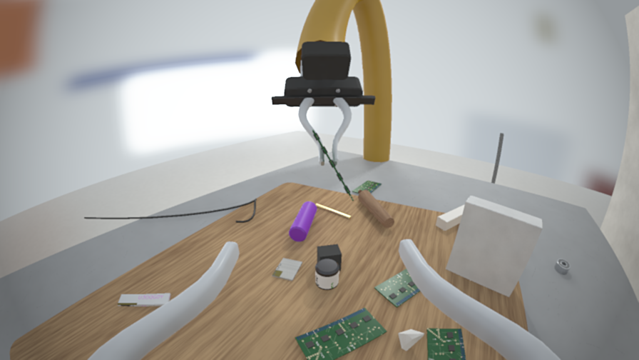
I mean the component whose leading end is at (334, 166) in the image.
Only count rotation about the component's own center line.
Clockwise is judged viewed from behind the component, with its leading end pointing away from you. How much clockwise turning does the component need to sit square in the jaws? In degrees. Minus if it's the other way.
-29

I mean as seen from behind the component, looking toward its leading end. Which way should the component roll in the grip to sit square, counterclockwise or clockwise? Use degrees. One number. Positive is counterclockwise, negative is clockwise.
+29

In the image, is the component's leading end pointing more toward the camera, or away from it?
toward

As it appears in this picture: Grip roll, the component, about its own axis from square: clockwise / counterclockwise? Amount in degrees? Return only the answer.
29° counterclockwise
